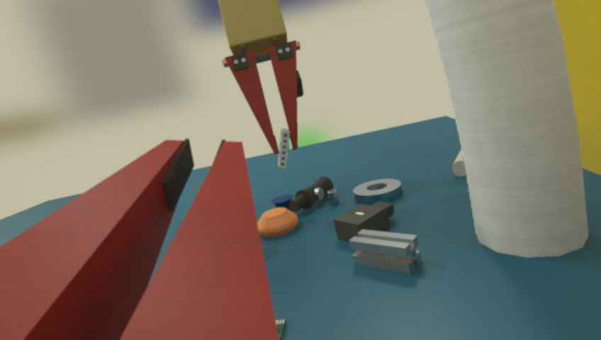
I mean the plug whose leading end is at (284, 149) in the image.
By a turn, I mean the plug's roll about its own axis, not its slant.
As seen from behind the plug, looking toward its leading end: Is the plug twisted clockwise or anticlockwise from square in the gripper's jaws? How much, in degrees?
Anticlockwise, 20°
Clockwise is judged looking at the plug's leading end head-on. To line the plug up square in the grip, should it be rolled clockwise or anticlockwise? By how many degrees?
Anticlockwise, 20°
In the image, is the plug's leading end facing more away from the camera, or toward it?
Toward
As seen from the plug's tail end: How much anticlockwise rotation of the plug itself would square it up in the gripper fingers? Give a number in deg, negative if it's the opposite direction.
-20
